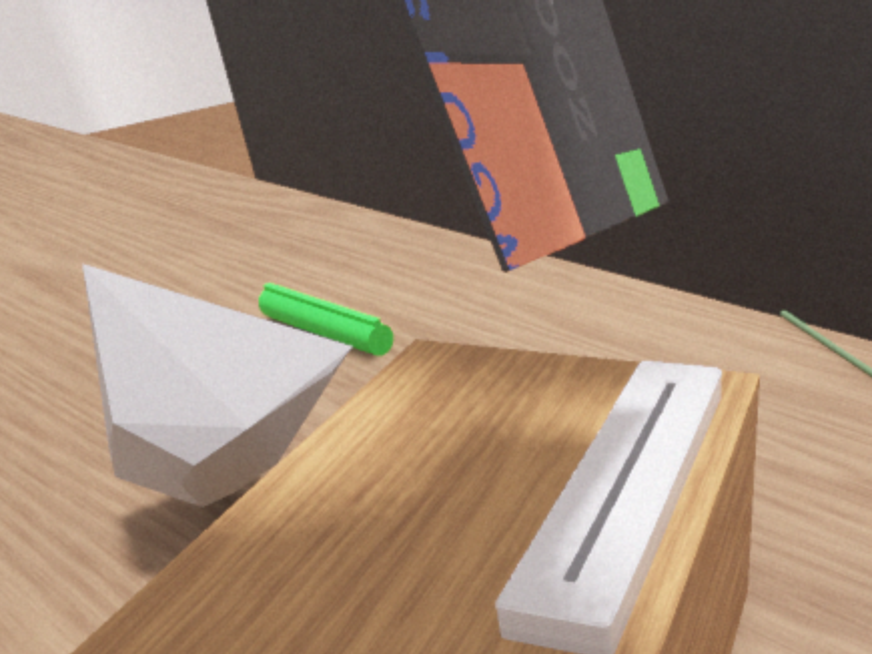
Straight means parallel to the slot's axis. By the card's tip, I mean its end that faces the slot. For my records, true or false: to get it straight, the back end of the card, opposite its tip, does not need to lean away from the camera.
True
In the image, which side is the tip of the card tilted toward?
Right
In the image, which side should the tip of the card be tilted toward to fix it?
Left
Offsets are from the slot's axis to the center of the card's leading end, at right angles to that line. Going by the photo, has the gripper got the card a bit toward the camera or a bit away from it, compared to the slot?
A bit toward the camera, 2.1 mm.
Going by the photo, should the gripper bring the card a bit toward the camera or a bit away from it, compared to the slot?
A bit away from the camera, 2.1 mm.
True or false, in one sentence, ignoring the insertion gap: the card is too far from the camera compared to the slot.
False, it is not too far from the camera.
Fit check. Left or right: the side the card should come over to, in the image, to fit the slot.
Right
